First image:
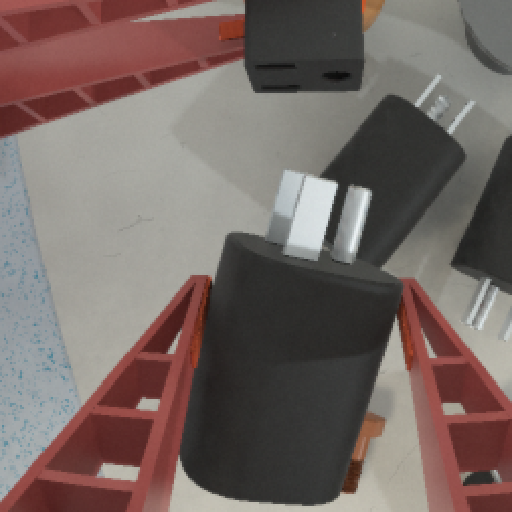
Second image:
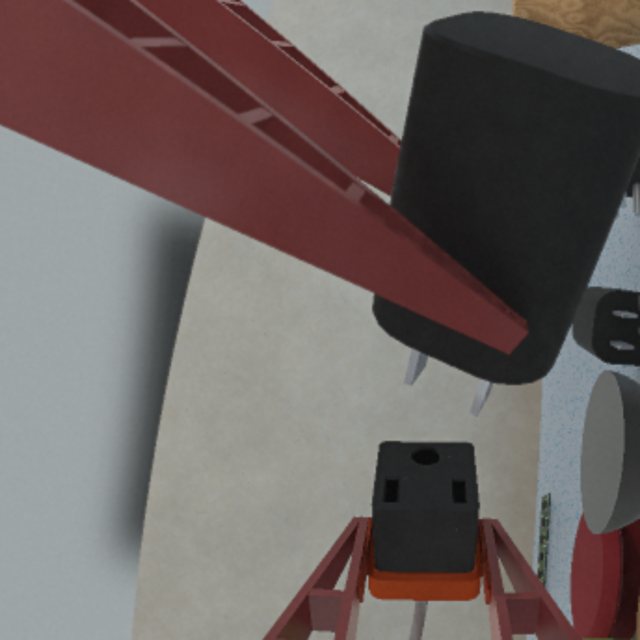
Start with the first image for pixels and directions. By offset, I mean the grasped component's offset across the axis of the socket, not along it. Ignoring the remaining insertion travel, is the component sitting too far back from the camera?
Yes.
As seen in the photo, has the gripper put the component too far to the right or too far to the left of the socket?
It has put it too far to the right.
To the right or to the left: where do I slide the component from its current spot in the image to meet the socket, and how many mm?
To the left, 5 mm
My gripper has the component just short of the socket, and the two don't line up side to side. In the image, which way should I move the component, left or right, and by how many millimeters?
Left, 5 mm
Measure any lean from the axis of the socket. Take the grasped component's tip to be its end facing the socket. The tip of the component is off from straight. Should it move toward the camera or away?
away
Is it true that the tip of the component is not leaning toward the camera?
No
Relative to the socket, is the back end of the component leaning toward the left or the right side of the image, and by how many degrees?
Toward the left side, 16 degrees
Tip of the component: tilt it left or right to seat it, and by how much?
Left by 16°
